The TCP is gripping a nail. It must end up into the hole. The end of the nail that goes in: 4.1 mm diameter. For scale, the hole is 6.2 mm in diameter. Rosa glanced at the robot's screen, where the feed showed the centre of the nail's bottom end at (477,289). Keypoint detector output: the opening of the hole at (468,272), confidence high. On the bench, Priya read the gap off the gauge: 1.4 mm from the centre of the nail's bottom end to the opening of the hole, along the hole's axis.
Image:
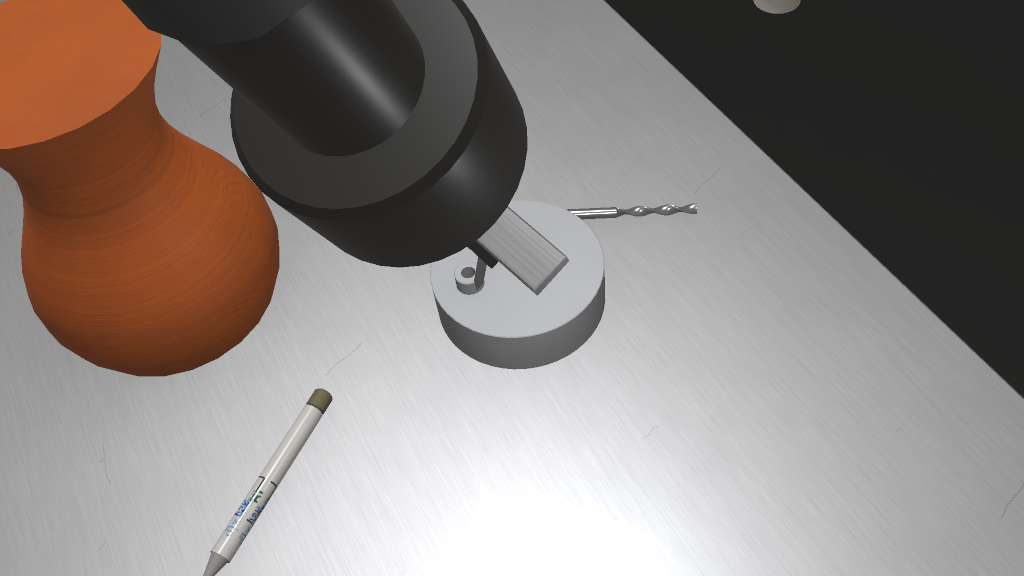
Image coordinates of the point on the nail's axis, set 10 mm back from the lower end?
(479,275)

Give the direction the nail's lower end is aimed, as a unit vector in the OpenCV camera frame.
[-0.14, 0.60, 0.79]

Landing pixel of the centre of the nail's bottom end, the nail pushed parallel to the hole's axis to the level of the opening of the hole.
(477,291)

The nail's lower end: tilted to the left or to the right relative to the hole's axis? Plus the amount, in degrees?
13° left

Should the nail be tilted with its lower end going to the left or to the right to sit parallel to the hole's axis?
Right

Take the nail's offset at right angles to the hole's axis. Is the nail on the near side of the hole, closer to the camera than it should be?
Yes

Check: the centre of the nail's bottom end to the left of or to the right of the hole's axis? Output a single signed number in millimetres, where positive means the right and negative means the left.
2.4

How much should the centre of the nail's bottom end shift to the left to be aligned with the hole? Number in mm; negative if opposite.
2.4

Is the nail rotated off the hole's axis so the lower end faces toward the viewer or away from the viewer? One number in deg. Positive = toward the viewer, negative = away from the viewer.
-3
